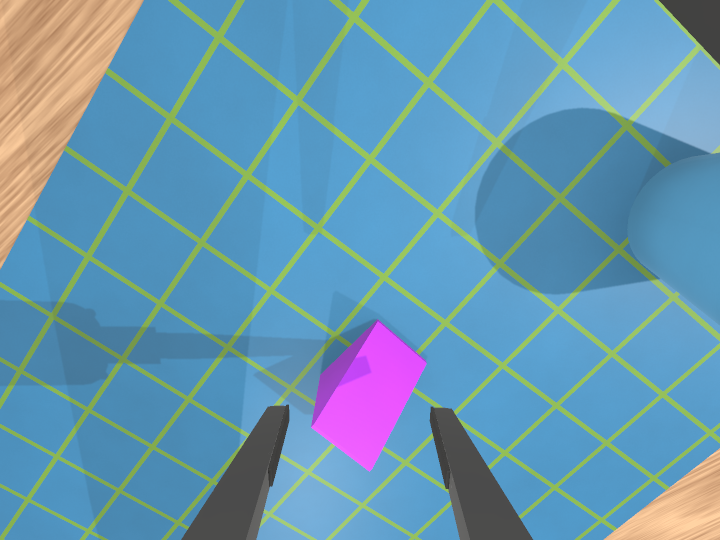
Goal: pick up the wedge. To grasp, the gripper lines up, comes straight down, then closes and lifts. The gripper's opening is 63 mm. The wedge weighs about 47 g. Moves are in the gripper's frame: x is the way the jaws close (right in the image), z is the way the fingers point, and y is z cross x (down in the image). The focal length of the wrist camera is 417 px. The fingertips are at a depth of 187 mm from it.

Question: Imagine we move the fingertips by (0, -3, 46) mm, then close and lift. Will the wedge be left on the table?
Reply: Yes.

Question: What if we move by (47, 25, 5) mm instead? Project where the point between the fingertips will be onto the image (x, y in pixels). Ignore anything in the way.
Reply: (458, 452)

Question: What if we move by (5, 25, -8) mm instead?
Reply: (370, 471)

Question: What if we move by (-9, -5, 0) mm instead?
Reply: (340, 402)

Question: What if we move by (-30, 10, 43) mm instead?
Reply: (305, 377)

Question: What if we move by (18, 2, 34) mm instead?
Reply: (394, 375)

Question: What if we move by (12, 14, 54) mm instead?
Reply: (381, 374)

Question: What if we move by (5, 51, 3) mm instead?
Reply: (368, 497)

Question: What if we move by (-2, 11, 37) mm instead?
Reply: (356, 386)
